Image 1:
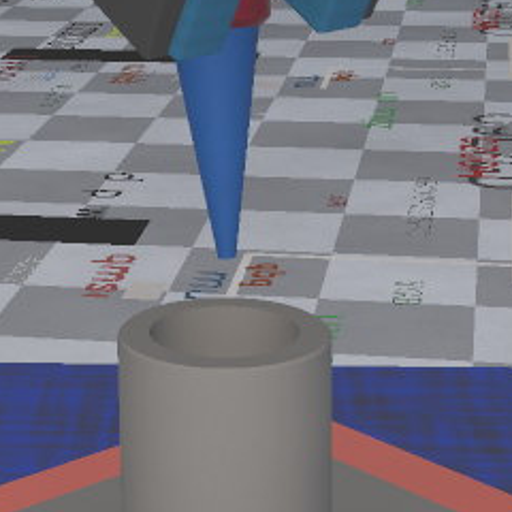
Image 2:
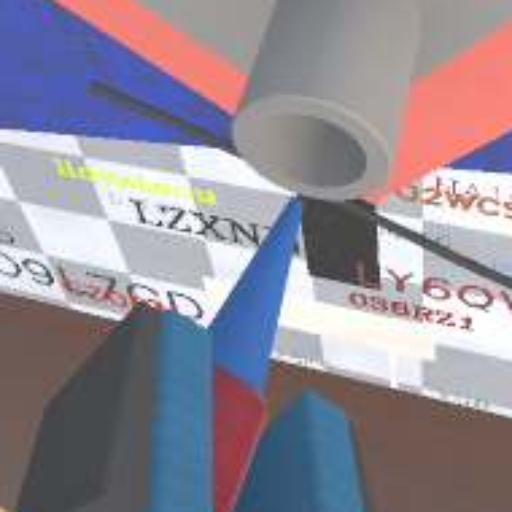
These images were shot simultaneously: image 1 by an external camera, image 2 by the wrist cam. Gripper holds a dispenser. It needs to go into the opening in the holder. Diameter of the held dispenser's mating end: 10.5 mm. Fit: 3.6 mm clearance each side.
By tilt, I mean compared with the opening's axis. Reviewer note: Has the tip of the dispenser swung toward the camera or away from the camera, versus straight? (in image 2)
The tip has swung 5° toward the camera.

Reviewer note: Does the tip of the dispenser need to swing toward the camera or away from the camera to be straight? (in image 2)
The tip needs to swing 5° away from the camera.

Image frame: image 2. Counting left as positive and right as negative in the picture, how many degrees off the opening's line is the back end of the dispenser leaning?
6°

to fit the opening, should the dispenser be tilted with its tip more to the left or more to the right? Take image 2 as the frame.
left

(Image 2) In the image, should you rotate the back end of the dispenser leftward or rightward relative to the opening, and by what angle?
Rightward, 6°
